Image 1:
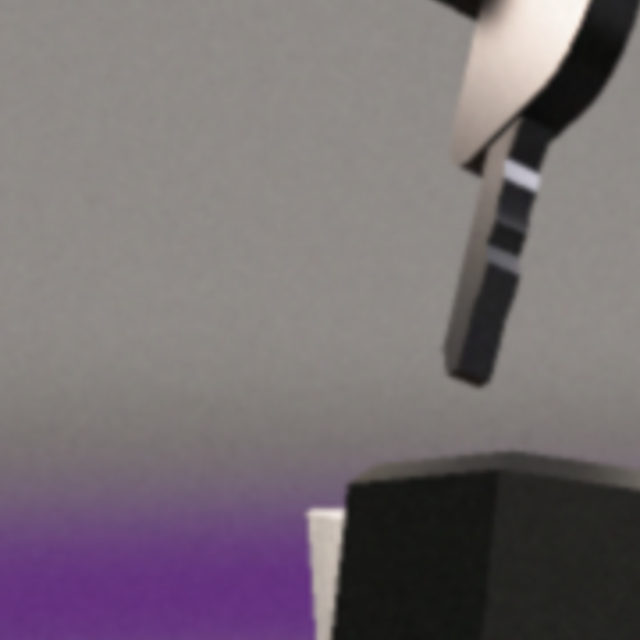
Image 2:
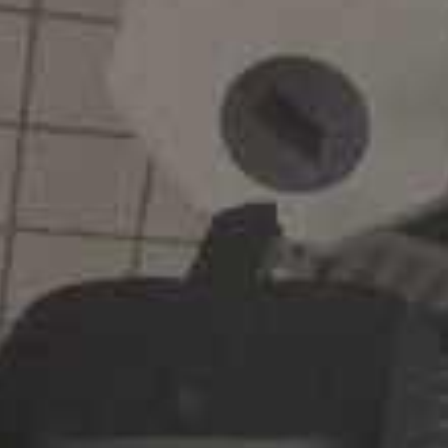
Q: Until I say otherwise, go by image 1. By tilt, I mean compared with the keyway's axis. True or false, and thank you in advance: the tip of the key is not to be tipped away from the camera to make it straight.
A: False
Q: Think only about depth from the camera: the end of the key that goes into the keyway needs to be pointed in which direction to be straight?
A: Away from the camera
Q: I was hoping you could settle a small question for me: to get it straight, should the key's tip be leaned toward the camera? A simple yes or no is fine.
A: No
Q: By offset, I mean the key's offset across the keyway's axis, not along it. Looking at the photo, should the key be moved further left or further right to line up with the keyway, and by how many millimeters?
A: Further right, 5 mm
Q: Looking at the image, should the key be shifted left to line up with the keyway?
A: No
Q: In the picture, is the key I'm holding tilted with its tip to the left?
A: Yes
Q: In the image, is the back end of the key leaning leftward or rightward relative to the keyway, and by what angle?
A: Rightward, 6°
